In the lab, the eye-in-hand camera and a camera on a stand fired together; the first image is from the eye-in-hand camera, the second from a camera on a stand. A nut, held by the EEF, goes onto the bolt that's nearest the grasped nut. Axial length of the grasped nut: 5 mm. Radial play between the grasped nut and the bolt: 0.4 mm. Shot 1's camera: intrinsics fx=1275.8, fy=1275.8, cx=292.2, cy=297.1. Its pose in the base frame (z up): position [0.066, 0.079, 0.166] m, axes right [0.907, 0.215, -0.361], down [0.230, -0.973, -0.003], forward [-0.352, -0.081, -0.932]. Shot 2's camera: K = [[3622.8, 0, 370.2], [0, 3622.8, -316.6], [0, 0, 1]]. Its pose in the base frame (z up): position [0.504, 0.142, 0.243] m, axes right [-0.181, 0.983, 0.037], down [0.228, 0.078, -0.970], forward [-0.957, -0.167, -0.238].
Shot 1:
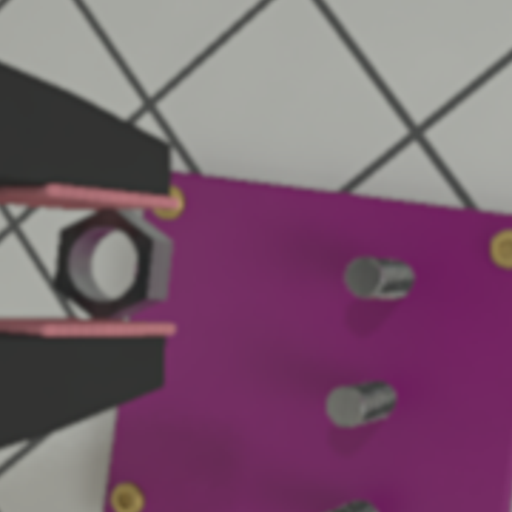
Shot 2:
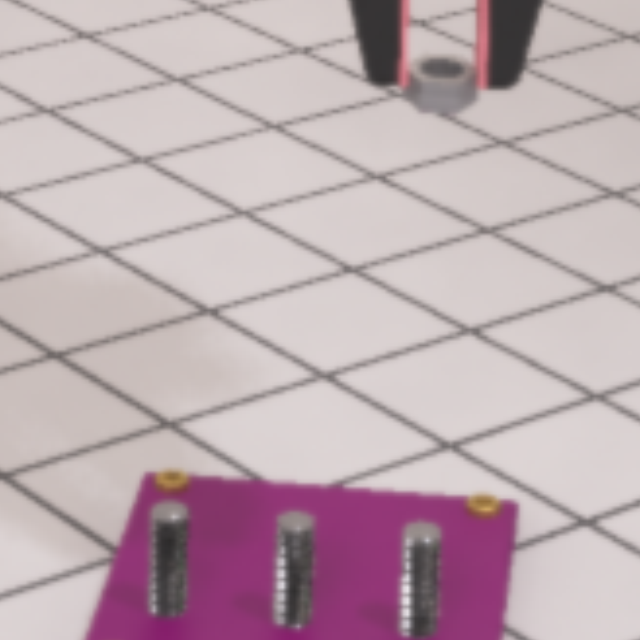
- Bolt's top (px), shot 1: (363, 277)
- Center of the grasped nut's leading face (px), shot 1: (124, 265)
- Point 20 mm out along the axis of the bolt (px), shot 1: (316, 274)
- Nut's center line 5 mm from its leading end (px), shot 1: (103, 263)
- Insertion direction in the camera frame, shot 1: [0.36, 0.00, 0.93]
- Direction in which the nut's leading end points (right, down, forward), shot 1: [0.27, 0.01, 0.96]
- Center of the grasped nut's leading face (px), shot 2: (439, 100)
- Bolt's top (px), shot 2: (422, 530)
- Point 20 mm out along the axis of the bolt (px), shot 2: (427, 407)
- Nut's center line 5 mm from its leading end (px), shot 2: (441, 69)
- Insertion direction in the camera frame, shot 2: [-0.04, 0.97, 0.24]
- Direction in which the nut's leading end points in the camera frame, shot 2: [-0.05, 0.94, 0.33]
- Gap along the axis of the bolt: 68 mm
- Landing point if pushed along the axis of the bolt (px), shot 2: (421, 523)
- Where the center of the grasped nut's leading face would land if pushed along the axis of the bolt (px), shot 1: (348, 277)
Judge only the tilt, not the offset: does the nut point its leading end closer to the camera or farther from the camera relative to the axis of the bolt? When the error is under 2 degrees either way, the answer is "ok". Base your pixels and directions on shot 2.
Farther
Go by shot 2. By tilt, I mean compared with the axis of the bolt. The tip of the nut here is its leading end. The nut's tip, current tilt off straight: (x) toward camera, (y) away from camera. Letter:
y
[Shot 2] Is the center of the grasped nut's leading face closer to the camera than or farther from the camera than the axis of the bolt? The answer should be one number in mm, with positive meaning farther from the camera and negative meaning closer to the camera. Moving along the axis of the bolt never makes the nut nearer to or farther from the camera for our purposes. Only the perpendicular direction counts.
2
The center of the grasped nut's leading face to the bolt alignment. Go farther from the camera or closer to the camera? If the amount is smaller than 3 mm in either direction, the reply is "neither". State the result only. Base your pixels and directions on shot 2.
neither
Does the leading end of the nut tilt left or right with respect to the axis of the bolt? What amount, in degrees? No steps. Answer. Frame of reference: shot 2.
Left, 1 degree
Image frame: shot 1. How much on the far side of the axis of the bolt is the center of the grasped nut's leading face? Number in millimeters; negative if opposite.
2
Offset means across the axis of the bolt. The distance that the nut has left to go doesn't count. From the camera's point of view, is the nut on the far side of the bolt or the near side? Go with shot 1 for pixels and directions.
The far side
